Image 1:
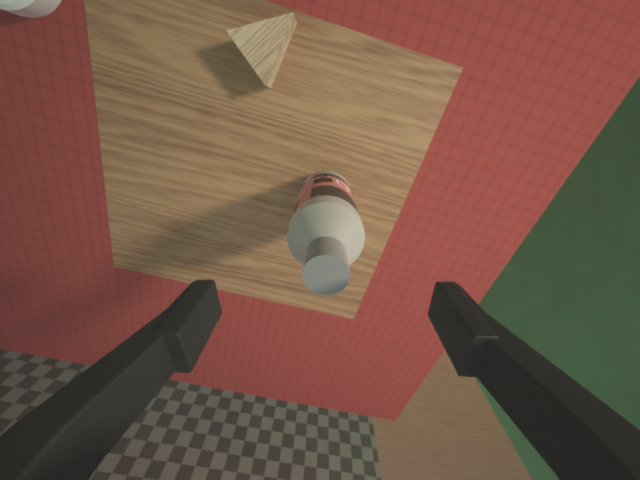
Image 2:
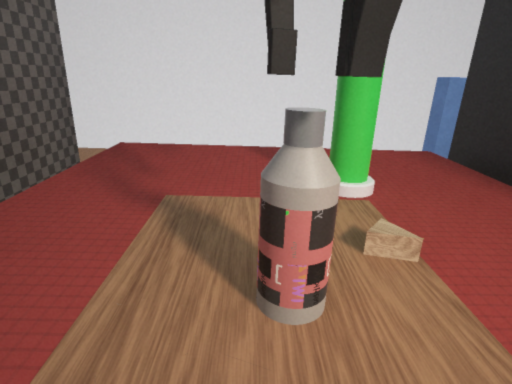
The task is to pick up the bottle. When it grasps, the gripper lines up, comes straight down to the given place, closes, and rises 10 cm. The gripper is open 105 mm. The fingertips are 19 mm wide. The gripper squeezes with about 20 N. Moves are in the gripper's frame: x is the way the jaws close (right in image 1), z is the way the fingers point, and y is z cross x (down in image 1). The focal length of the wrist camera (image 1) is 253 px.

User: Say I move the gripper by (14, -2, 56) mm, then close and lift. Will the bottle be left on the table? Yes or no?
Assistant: No

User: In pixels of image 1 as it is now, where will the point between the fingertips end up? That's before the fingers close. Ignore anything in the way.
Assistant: (344, 242)

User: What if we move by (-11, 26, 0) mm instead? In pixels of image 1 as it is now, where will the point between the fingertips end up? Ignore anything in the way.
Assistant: (304, 336)

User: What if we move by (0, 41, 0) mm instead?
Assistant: (323, 355)

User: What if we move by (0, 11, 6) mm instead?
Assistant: (324, 306)

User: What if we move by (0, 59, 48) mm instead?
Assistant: (324, 318)

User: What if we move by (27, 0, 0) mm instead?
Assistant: (378, 298)

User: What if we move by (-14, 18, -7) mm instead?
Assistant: (296, 335)

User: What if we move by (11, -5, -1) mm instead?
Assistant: (346, 291)

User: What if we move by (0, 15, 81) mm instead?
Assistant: (324, 247)
